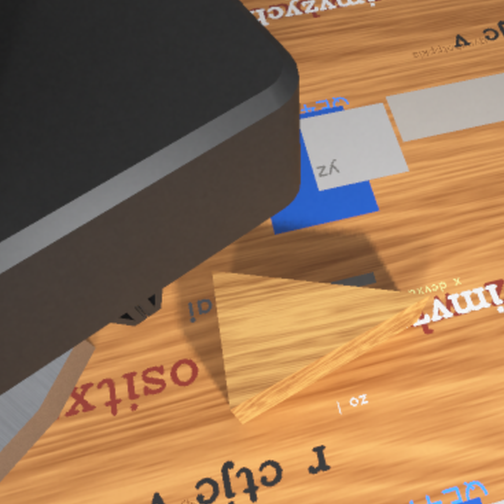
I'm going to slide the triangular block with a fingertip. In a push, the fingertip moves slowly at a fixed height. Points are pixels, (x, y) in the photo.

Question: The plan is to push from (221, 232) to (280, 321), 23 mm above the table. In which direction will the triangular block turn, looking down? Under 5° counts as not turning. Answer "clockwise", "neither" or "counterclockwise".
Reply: counterclockwise
